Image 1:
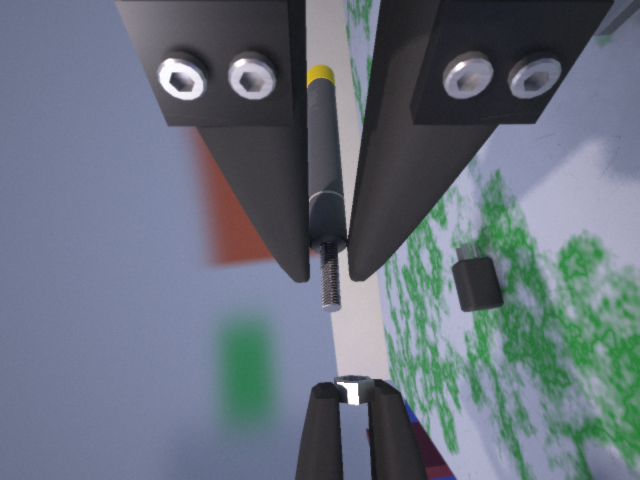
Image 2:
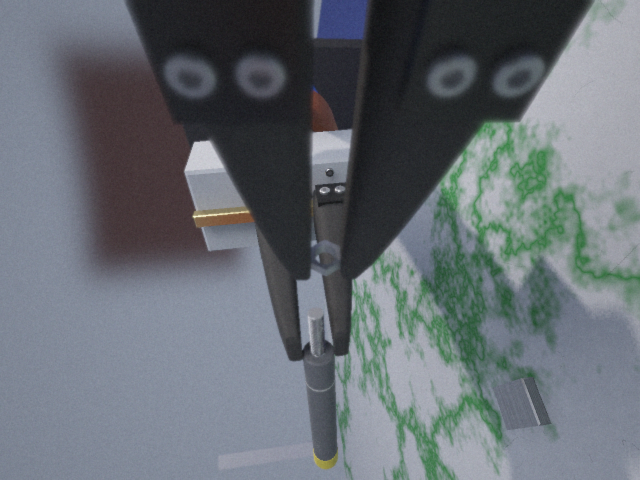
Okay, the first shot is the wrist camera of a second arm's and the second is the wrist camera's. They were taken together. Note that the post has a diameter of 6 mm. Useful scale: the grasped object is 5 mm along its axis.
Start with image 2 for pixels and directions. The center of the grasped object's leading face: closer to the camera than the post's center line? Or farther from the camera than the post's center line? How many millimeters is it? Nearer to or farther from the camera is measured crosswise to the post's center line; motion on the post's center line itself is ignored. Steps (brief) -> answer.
Image 2: leading end at [325, 261], post at [315, 312]
Image 1: leading end at [353, 378], post at [331, 308]
Let g be the gap along the axis, d the offset away from image 2's camera, and s the offset to the right in image 2
s ≈ 4.4 mm
In image 2 it looks 16.6 mm out along the axis: 0.67 g + 0.75 d - 0.02 s = 16.6
In image 1 it looks 18.1 mm out along the axis: 0.92 g - 0.39 d + 0.05 s = 18.1
Solving: g = 20.9 mm, d = 3.5 mm
=> Farther, 3.5 mm
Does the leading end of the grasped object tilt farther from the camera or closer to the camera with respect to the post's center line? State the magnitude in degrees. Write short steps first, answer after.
If it were straight, the grasped object would be seen about 49° from end-on
It's seen about 26° from end-on
Its rear end leans 49 - 26 = 23° closer to the camera, so its leading end points farther from the camera
=> Farther, 23°
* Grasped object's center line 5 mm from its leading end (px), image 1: [354, 398]
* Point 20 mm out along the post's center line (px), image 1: [335, 378]
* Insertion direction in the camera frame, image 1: [-0.03, -0.83, 0.55]
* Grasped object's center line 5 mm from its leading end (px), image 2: [325, 254]
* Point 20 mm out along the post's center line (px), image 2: [312, 271]
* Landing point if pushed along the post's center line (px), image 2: [327, 304]
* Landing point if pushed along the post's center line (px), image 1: [347, 303]
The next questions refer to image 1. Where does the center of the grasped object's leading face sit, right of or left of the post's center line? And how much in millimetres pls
Right, 4.9 mm
